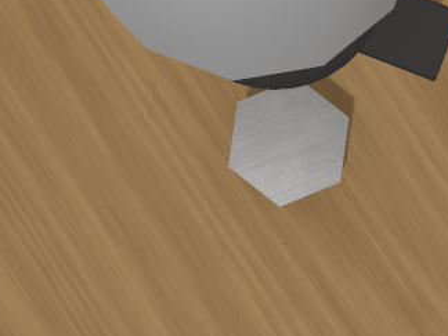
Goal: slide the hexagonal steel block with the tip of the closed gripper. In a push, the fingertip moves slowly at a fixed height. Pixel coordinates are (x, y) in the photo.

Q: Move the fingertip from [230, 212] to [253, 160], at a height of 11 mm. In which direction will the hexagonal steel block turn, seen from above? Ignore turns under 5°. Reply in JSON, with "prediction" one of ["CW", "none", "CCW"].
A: {"prediction": "CW"}
